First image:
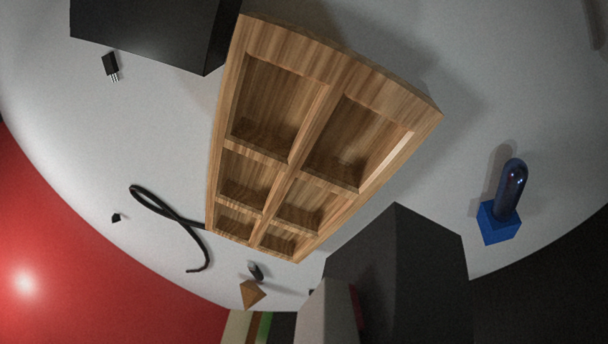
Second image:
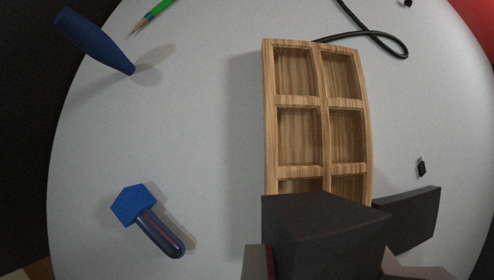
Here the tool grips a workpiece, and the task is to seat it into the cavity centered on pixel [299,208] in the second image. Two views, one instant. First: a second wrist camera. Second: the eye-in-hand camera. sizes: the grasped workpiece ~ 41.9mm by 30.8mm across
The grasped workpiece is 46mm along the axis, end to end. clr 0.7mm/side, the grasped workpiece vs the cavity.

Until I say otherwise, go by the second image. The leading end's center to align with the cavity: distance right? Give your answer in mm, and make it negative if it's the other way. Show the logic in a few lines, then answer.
Leading end at (292, 233), cavity at (299, 208)
Gap along the axis ≈ 44.3 mm
Pushed straight in, it lands at (277, 208)
Its miss has a component of 22.1 px left
Scale that way ≈ 1.33 px/mm
Offset = 22.1 / 1.33 = 16.6 mm
Answer: 16.6

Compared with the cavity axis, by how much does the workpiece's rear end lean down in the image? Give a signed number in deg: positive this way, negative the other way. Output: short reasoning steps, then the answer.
Leading end at (292, 233)
30 mm back along its center line: (317, 265)
If it were straight, that would be at (311, 266)
The difference has a component of 0.0 px up in the image
At about 2.24 px/mm, that's 0.0 / 2.24 = 0.0 mm
Its rear end leans asin(0.0 / 30) = 0° that way
Answer: 0

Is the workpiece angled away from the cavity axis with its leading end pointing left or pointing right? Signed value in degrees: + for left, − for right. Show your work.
Leading end at (292, 233)
30 mm back along its center line: (317, 265)
If it were straight, that would be at (311, 266)
The difference has a component of 6.7 px right
At about 2.71 px/mm, that's 6.7 / 2.71 = 2.5 mm
Its rear end leans asin(2.5 / 30) = 5° that way, so its leading end points left
Answer: 5
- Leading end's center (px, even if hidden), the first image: (389, 249)
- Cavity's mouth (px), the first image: (353, 152)
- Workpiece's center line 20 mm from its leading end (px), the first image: (387, 302)
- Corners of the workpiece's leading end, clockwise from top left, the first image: (327, 257), (394, 201), (459, 234), (385, 277)
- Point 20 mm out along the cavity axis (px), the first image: (354, 182)
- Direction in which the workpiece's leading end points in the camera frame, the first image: [0.24, -0.64, 0.73]
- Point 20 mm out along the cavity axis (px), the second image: (308, 217)
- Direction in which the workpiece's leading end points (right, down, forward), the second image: [-0.08, 0.08, 0.99]
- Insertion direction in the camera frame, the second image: [0.00, 0.08, 1.00]
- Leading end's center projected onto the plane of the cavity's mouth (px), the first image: (381, 167)
